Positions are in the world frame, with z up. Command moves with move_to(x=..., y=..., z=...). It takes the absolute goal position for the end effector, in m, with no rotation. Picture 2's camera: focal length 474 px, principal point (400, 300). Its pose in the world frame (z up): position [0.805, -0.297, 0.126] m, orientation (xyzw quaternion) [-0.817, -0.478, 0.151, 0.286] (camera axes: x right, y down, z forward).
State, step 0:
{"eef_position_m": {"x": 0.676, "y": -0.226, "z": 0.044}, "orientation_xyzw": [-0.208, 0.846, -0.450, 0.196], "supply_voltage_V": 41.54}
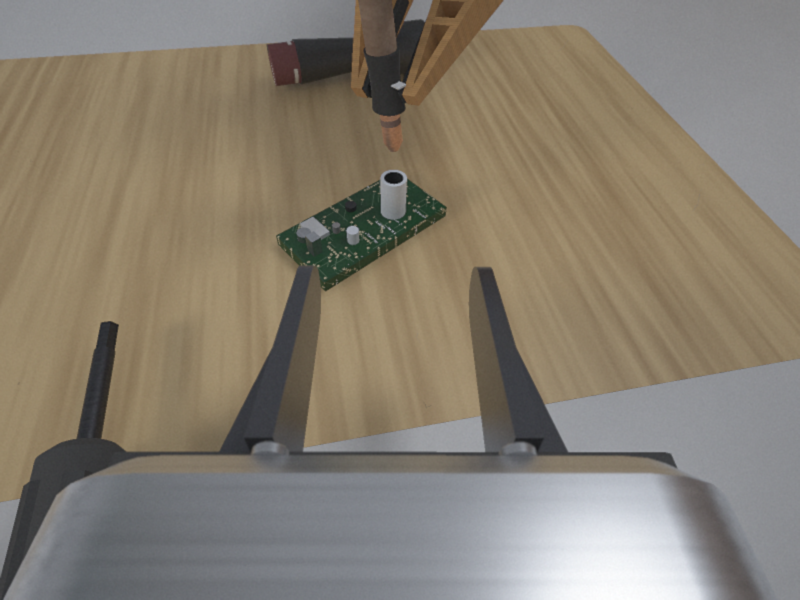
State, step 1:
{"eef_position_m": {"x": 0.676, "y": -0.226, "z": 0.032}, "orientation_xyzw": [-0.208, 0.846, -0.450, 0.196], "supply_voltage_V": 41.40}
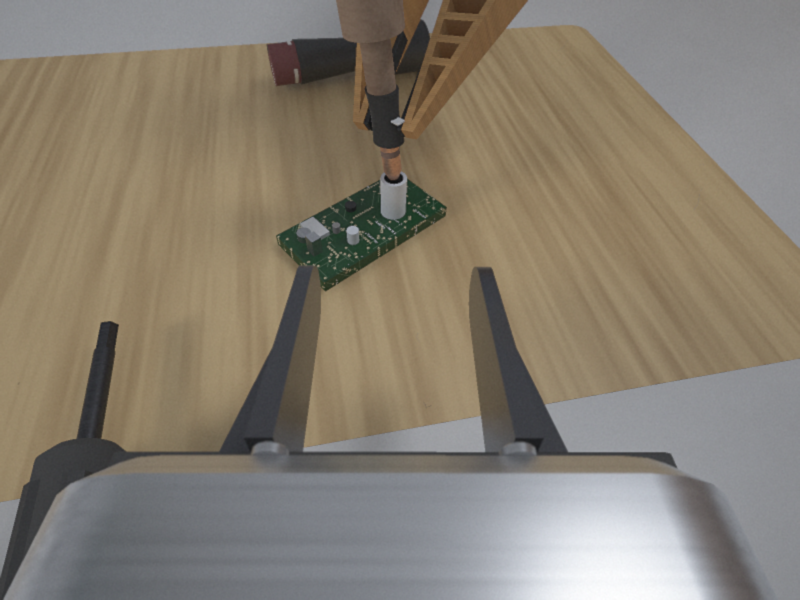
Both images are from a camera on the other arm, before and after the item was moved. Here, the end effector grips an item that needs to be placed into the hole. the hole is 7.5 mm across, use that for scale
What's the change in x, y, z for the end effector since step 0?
{"x": 0.000, "y": 0.000, "z": -0.012}
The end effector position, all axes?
{"x": 0.676, "y": -0.226, "z": 0.032}
